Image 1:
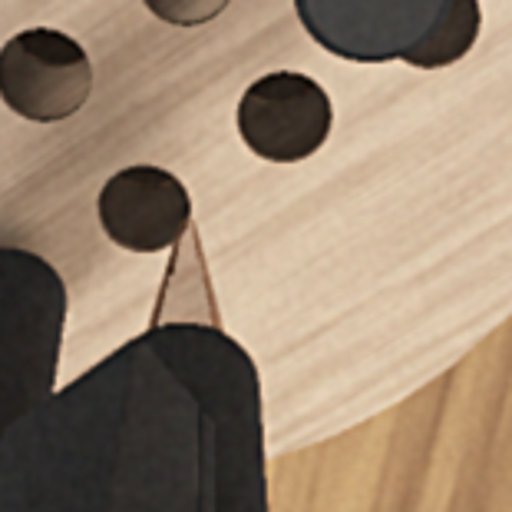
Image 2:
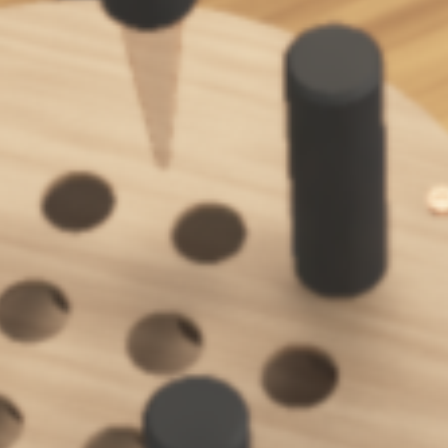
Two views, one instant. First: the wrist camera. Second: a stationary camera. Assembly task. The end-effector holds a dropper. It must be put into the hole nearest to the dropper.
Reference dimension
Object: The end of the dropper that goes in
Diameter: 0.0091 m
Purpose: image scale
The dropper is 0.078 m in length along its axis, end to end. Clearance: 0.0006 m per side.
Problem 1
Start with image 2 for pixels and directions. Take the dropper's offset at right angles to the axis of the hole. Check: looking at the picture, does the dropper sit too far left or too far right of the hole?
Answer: Too far left
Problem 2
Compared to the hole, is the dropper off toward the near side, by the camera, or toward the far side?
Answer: Toward the far side, 2.3 mm.
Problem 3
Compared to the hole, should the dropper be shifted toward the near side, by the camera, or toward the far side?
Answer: Toward the near side, 2.3 mm.
